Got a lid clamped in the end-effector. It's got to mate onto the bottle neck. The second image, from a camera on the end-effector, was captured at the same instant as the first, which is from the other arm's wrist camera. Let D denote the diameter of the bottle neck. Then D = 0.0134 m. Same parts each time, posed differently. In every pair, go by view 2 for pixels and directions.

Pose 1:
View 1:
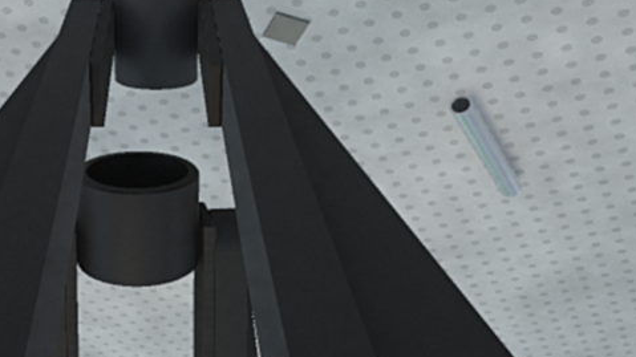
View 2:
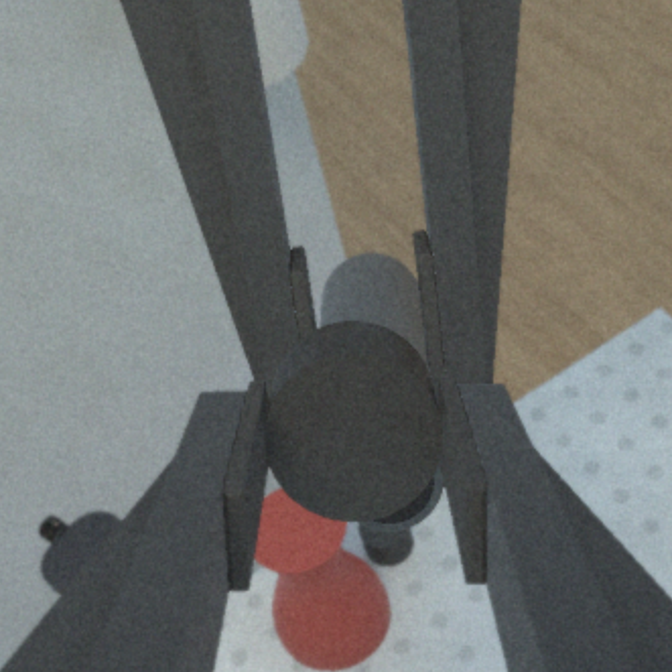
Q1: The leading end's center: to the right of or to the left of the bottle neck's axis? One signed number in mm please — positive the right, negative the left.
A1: -3.7
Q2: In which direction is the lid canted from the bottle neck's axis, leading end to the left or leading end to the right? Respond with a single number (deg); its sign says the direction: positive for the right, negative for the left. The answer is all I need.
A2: 0
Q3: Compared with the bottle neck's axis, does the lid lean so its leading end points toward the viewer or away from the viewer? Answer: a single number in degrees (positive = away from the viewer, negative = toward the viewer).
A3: 0
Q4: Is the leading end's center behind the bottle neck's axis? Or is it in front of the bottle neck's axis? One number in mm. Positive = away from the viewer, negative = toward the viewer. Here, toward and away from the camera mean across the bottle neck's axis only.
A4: -14.2
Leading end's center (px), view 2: (352,399)
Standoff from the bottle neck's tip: 10.0 mm

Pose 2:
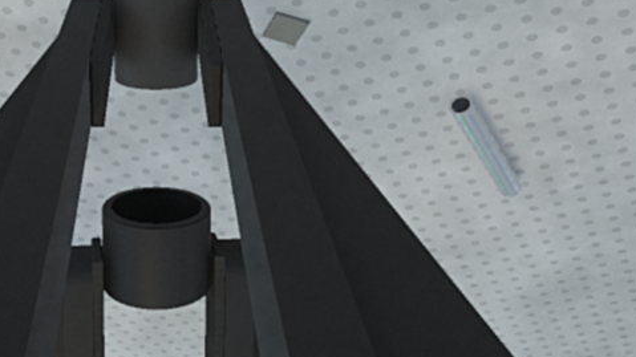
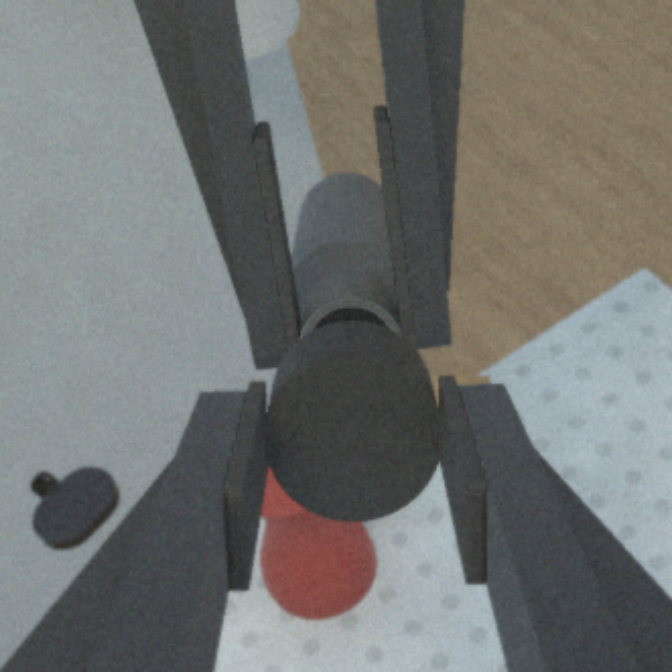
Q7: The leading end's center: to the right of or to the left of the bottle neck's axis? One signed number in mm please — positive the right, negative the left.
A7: 0.0
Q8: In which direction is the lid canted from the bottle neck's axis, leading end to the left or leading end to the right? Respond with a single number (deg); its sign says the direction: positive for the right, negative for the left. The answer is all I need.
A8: 0
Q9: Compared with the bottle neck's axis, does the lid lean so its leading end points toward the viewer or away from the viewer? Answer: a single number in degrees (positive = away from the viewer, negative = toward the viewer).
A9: 0
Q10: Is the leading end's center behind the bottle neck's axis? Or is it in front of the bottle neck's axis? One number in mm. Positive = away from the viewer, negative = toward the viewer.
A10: 0.0
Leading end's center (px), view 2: (352,399)
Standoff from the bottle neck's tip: 21.3 mm

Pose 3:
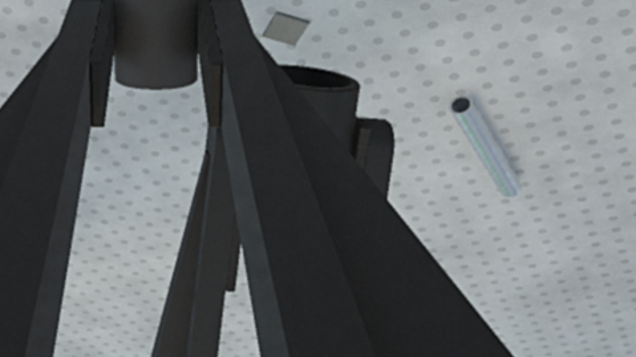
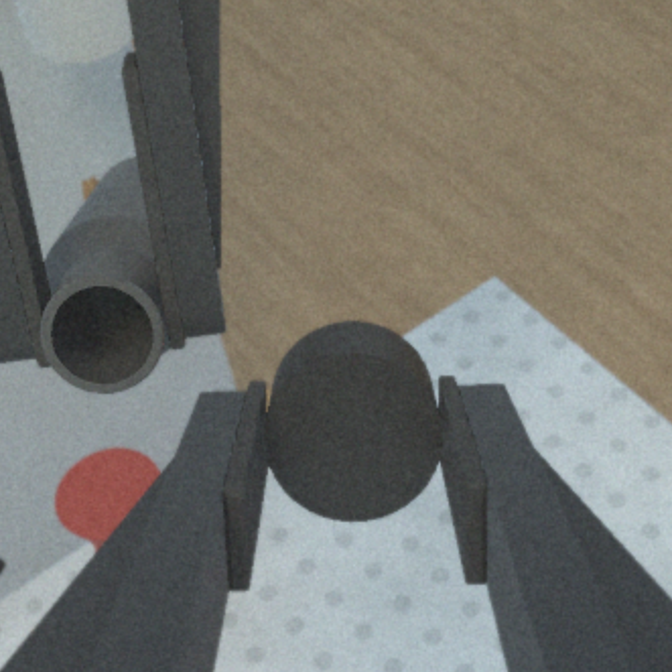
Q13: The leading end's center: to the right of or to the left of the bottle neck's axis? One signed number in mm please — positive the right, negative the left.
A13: 27.2
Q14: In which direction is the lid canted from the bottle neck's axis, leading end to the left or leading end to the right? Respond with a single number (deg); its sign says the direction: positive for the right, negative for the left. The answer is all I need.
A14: 5
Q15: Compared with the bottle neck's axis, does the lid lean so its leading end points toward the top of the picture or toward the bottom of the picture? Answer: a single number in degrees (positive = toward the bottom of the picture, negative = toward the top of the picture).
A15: -1
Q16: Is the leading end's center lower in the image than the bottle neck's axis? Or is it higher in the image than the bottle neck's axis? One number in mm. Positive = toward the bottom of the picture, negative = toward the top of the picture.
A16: 7.5
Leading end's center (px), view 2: (352,399)
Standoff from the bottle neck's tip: 1.9 mm

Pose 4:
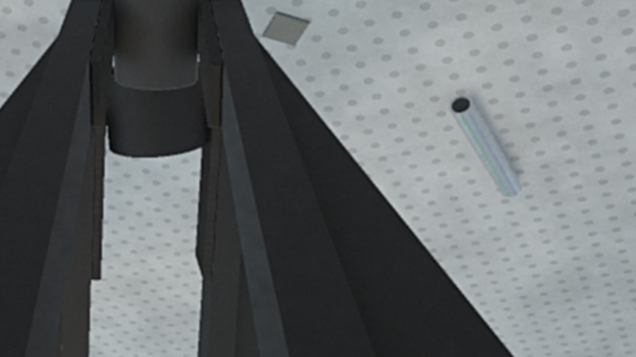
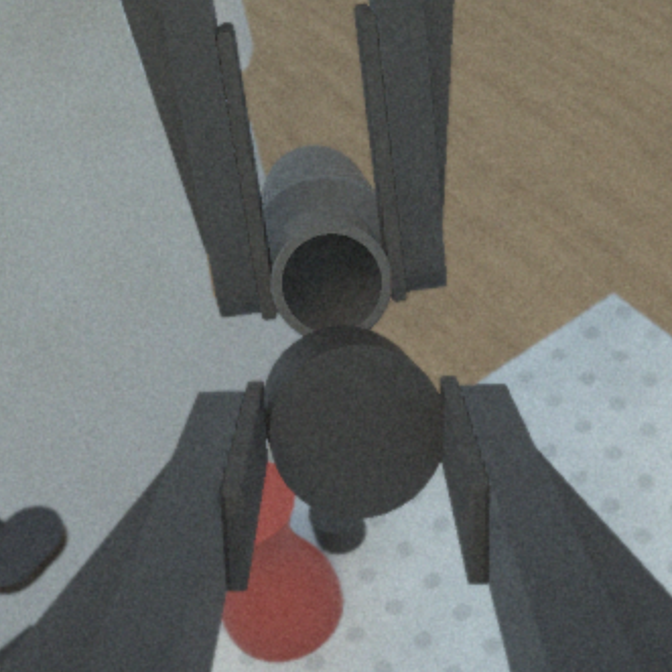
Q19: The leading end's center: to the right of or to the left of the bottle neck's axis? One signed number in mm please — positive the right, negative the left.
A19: 1.1
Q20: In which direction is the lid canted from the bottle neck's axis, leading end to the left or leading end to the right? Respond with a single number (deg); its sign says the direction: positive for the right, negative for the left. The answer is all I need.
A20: -5
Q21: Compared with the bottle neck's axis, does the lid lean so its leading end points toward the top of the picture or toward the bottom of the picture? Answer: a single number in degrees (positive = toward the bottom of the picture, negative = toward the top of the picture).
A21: 3
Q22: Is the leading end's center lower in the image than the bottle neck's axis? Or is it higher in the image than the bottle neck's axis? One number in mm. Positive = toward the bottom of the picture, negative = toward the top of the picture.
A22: 13.5
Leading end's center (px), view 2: (342,405)
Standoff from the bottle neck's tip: 1.0 mm
